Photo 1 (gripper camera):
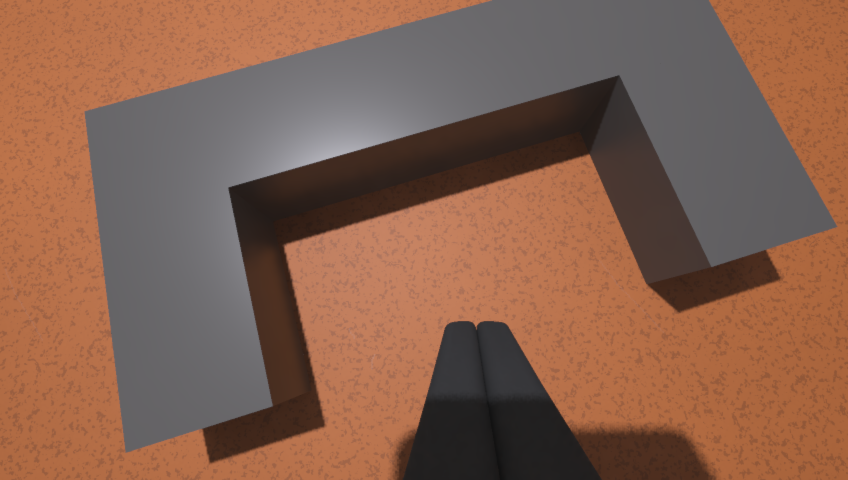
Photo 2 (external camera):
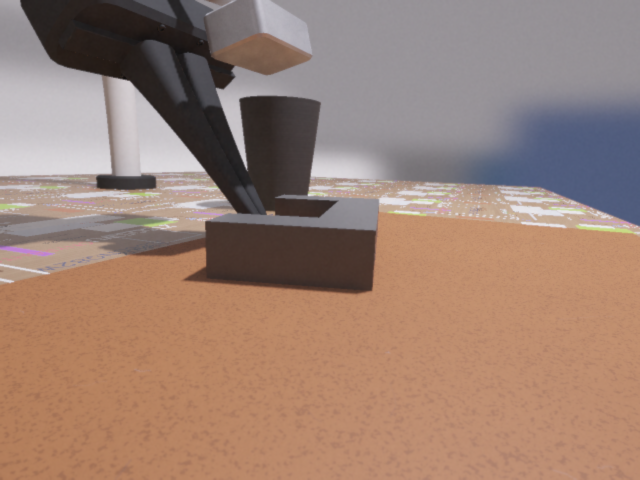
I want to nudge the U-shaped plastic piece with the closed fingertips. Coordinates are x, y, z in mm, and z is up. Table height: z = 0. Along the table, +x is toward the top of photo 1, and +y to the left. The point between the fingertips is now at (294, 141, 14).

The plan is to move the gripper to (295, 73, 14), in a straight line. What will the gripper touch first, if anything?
Nothing
